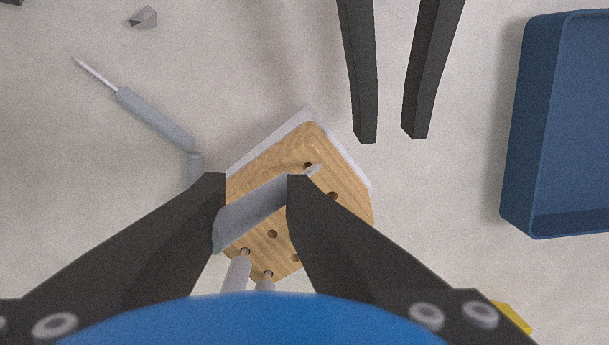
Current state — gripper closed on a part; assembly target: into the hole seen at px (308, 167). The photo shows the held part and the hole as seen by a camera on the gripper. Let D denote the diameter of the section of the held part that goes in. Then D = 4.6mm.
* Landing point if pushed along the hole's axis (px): [322, 163]
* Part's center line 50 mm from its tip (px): [271, 196]
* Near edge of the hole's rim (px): [308, 162]
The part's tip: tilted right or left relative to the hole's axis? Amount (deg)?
Right, 26 deg
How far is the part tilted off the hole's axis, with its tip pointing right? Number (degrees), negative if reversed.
26
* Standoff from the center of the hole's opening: 0.0003 m
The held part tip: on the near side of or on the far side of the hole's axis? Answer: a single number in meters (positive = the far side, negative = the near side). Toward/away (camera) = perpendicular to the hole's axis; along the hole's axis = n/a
-0.0031
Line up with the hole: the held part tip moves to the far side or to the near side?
Far side
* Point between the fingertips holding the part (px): [256, 195]
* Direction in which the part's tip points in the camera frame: [0.48, -0.30, 0.83]
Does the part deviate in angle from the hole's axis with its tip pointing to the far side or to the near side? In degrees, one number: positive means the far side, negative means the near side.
5
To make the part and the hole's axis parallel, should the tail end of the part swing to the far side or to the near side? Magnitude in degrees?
Far side, 5 deg
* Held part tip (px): [322, 163]
